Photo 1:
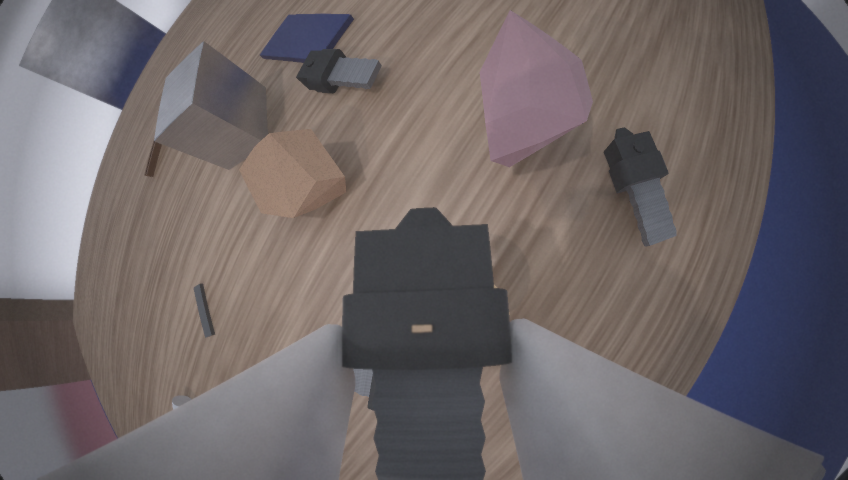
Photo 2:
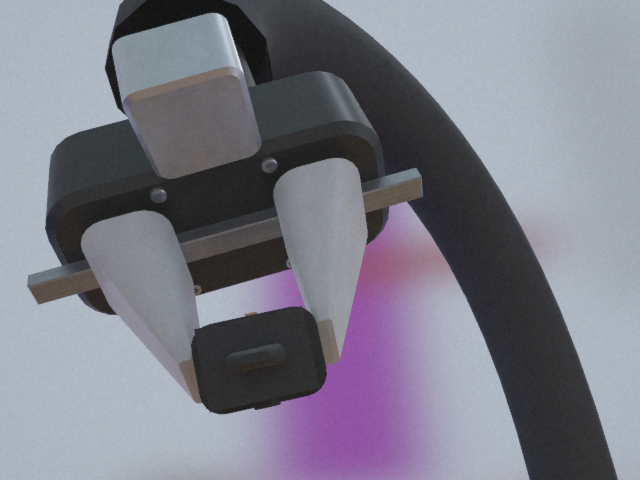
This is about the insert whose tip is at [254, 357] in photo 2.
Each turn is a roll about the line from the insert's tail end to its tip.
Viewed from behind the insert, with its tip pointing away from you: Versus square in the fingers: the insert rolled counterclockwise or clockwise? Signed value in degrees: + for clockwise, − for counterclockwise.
-4.0
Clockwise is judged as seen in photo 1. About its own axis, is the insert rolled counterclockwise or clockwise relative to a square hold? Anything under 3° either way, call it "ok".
Counterclockwise
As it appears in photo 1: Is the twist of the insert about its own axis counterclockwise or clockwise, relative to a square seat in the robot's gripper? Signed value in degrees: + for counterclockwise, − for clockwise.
+4.0
